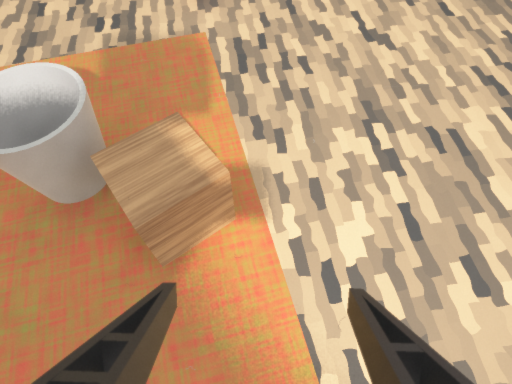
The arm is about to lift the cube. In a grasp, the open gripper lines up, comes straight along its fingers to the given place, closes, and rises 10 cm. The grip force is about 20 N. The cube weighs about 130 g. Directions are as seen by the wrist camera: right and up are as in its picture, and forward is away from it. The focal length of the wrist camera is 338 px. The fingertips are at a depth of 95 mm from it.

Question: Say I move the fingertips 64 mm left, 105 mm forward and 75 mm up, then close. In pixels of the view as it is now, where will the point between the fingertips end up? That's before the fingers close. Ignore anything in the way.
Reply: (150, 115)

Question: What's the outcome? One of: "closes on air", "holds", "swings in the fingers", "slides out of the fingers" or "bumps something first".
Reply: closes on air

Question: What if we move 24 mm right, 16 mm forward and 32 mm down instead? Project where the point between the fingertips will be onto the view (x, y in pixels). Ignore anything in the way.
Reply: (334, 380)

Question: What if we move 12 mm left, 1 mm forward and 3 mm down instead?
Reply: (219, 308)

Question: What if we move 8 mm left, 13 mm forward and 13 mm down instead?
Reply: (235, 324)
